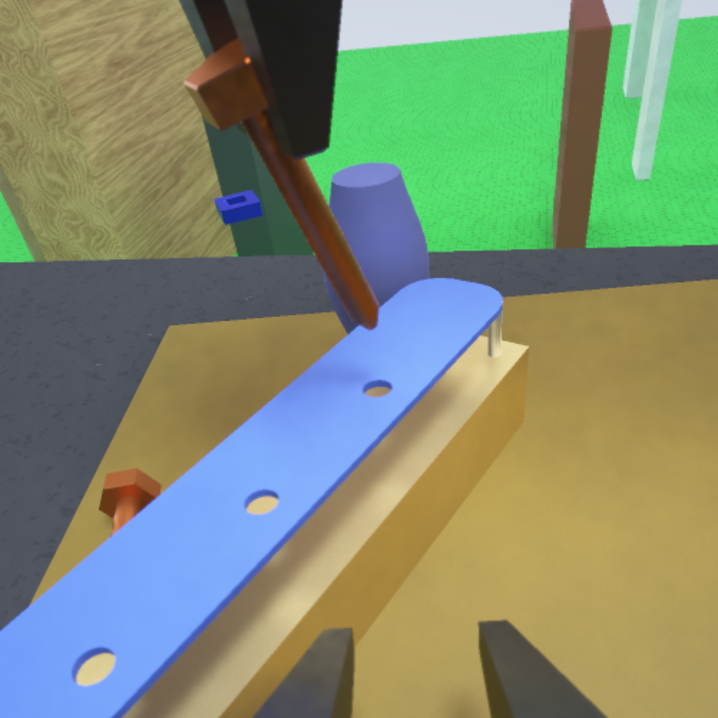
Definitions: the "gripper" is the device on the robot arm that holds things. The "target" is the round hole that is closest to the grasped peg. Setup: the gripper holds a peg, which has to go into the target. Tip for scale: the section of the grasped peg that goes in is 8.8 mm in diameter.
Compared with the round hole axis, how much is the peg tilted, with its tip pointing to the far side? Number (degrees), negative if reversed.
+5
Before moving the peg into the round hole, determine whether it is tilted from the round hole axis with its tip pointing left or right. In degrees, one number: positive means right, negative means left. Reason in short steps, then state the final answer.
Tip at (372, 326)
50 mm back along its center line: (284, 160)
If it were straight, that would be at (349, 132)
The difference has a component of 67.4 px left
At about 4.31 px/mm, that's 67.4 / 4.31 = 15.6 mm
Its tail end leans asin(15.6 / 50) = 18° that way, so its tip points right
So: +18
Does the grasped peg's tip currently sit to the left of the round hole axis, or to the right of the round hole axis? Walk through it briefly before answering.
Tip at (372, 326), round hole at (377, 388)
Gap along the axis ≈ 20.3 mm
Pushed straight in, it lands at (379, 385)
Its miss has a component of 2.4 px right
Scale that way ≈ 3.26 px/mm
Offset = 2.4 / 3.26 = 0.7 mm
So: Right
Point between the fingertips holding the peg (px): (281, 142)
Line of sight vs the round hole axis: 56°
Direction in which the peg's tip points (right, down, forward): [0.41, 0.57, 0.71]
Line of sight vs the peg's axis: 57°
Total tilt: 19°
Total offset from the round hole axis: 1.7 mm
